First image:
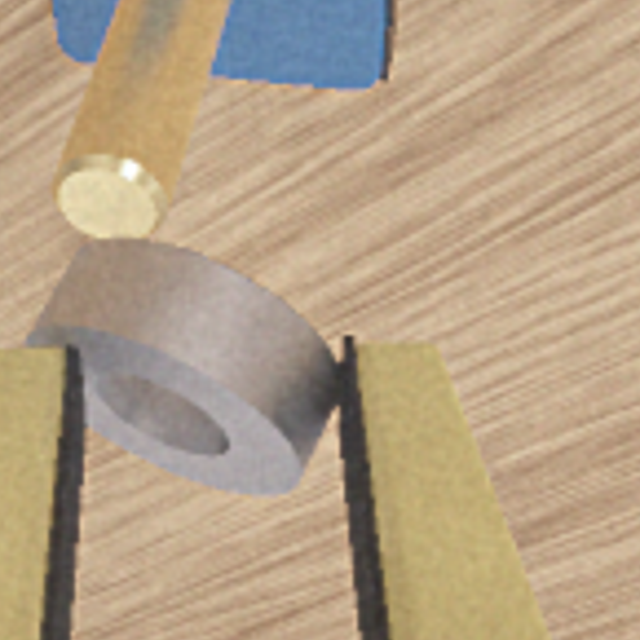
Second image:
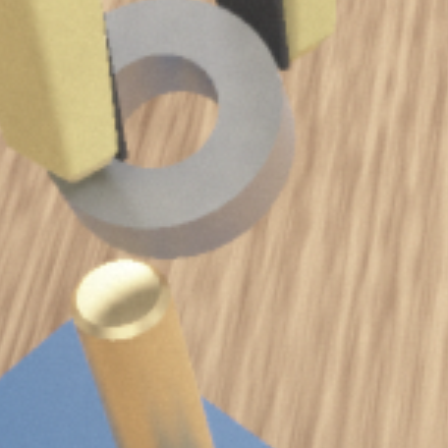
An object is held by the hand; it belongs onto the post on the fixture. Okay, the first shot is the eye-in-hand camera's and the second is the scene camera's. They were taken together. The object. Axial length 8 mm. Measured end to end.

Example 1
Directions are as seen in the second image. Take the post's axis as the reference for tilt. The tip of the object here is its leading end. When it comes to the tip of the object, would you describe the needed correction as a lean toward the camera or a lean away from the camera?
Toward

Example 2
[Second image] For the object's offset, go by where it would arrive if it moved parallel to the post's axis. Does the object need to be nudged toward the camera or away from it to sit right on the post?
Toward it

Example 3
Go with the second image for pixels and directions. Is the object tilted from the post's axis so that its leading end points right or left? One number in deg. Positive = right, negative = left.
6

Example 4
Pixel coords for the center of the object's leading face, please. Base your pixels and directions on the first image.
(207, 326)

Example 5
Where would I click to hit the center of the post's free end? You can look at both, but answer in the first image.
(107, 206)

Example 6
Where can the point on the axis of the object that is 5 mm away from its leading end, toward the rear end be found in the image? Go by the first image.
(179, 379)

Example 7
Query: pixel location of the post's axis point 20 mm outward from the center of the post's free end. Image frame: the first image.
(45, 391)

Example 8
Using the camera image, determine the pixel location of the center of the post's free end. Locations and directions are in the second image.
(118, 293)

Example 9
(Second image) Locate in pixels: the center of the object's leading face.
(175, 146)

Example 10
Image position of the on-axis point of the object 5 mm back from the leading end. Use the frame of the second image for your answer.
(164, 124)

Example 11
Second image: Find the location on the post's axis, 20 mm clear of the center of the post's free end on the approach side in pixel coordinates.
(76, 156)

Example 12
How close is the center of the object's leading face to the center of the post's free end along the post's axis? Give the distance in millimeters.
11.8 mm

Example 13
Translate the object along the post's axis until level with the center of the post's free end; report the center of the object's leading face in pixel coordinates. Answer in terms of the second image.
(195, 226)

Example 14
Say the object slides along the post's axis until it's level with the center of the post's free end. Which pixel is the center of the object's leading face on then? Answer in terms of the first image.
(234, 219)

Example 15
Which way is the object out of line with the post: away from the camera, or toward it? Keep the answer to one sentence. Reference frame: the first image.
It is out of line toward the camera.

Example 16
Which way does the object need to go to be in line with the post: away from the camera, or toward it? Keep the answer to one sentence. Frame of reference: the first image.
It needs to go away from the camera.
